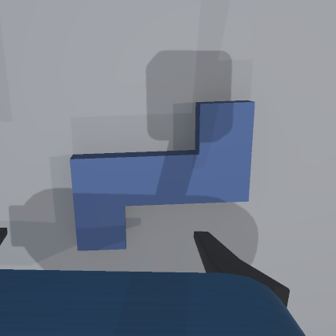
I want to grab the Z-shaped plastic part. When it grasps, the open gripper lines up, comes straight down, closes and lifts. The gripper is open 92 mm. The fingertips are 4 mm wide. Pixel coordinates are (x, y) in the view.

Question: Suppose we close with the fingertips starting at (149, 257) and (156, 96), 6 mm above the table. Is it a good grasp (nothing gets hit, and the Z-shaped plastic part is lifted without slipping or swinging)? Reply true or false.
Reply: true
